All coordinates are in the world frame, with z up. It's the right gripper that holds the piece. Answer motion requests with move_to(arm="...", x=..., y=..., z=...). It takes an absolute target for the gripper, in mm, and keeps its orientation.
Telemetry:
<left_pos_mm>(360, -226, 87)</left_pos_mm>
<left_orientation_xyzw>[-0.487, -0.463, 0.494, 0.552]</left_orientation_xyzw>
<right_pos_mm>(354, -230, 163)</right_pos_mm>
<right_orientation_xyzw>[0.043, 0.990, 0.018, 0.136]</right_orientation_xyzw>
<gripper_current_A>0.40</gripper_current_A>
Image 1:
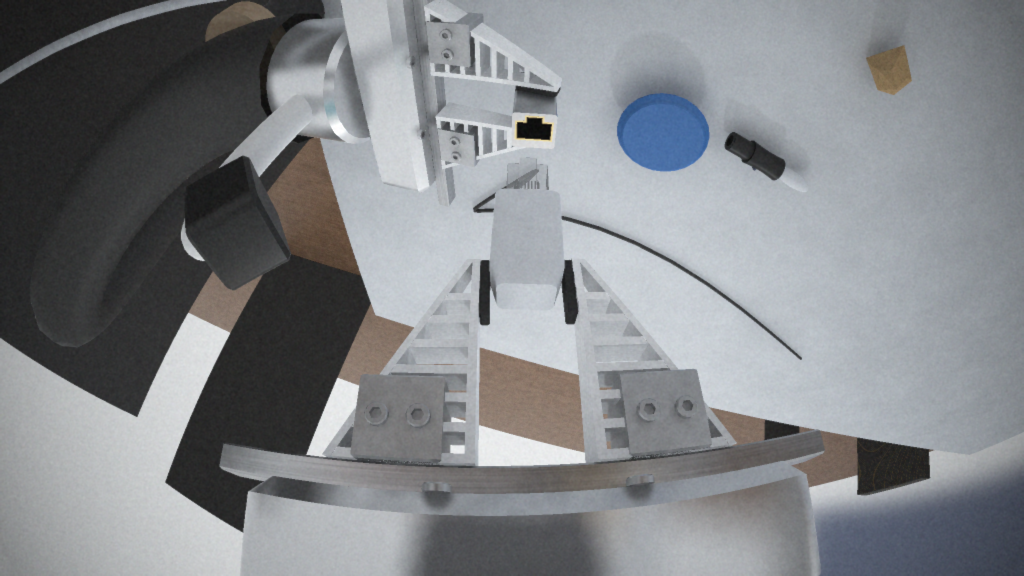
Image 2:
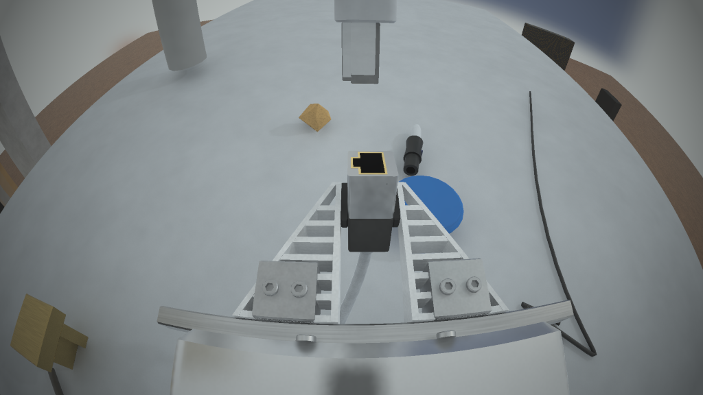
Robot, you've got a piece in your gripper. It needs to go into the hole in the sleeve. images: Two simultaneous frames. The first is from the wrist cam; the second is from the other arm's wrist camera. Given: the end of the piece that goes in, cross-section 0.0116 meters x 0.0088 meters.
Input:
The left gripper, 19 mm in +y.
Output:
move_to(arm="left", x=360, y=-207, z=87)
